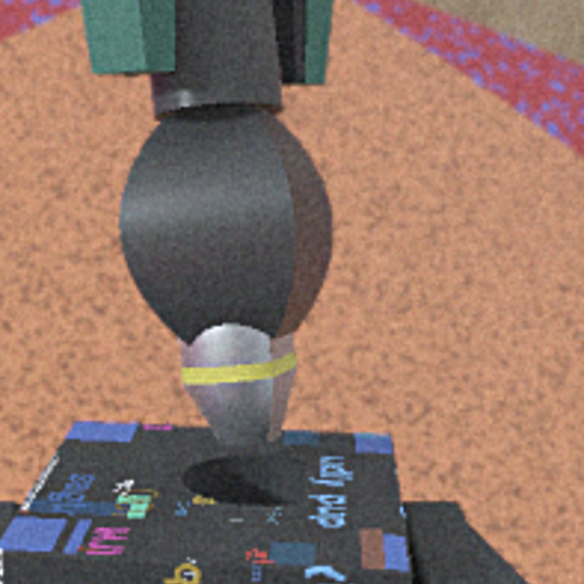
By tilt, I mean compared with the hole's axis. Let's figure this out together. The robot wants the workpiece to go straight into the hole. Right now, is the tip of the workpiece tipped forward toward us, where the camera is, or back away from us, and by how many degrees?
Forward toward us, 10 degrees.

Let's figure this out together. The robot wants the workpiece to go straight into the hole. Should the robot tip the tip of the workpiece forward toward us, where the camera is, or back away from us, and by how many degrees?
Back away from us, 10 degrees.

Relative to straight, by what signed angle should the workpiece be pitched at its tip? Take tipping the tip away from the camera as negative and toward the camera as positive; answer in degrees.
-10°

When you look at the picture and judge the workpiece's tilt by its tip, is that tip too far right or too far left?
The tip is too far right.

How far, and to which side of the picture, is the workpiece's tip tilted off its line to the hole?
8° to the right

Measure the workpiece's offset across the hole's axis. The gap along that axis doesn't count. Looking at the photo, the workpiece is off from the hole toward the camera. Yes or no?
No

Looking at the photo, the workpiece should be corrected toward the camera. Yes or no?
Yes
